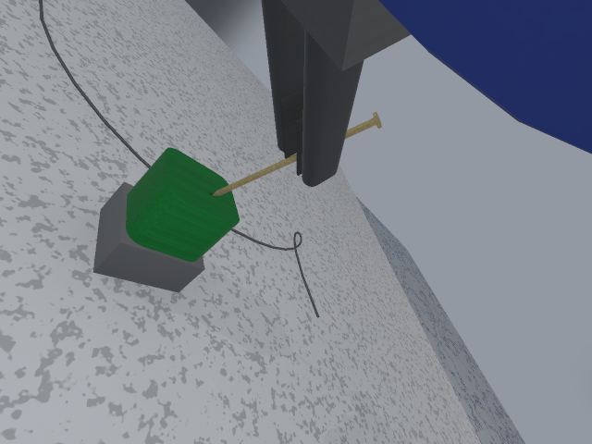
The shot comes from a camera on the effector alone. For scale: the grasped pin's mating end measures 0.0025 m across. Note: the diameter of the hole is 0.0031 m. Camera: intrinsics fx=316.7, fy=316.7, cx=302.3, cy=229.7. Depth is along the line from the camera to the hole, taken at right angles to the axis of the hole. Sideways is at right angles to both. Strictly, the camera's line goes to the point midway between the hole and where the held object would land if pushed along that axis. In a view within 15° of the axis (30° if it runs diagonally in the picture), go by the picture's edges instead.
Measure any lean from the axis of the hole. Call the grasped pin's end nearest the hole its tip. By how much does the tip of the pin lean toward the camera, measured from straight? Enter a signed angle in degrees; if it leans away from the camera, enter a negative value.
-14.1°
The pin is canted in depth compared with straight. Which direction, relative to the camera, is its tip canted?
Away from the camera
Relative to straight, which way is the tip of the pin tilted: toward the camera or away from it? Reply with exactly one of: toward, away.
away
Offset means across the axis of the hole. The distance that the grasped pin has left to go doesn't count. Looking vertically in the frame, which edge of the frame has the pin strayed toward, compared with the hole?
The bottom edge
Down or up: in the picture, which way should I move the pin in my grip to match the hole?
up
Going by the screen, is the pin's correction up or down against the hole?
The correction is up on the screen.
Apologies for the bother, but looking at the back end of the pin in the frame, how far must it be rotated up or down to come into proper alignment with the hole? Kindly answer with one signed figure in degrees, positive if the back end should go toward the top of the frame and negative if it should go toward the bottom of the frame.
+15.4°
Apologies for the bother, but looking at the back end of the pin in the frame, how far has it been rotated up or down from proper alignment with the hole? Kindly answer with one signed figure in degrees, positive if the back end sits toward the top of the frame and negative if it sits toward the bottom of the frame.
-15.4°
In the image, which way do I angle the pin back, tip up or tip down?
Tip down
